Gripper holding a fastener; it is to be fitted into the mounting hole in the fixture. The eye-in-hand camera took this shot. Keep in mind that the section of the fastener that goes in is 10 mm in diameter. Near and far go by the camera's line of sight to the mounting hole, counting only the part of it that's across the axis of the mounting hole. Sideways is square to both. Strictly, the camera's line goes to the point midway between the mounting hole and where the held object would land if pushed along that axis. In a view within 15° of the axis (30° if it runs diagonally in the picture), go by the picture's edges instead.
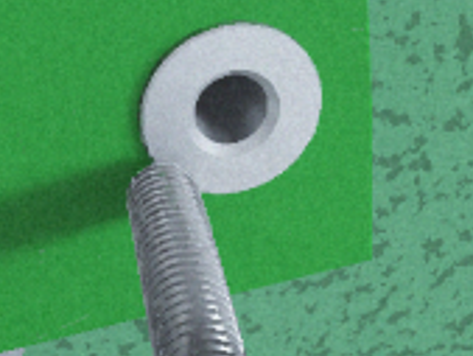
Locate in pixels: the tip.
(162, 192)
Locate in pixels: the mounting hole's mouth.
(234, 114)
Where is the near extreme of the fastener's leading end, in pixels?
(146, 165)
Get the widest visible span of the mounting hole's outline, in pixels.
78
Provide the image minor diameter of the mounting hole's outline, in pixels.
66
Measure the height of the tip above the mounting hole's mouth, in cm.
0.17
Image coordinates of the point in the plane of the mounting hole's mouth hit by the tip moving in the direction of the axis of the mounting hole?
(159, 186)
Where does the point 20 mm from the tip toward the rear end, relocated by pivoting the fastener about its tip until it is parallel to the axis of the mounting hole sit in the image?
(202, 281)
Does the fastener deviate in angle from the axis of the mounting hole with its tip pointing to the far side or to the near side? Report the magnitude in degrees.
4° to the far side
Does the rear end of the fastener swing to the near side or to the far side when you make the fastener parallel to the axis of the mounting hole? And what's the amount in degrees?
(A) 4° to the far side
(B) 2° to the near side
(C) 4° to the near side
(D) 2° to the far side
A
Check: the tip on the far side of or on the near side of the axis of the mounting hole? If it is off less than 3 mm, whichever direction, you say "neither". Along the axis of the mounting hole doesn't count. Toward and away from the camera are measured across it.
Far side
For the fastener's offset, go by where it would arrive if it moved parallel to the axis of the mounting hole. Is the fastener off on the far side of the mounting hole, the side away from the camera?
Yes
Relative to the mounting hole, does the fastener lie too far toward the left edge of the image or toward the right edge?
It lies too far toward the left edge.
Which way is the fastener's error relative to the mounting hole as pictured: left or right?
Left
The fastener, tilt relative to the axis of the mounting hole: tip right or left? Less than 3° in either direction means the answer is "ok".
Right
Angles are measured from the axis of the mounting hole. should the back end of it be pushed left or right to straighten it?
right
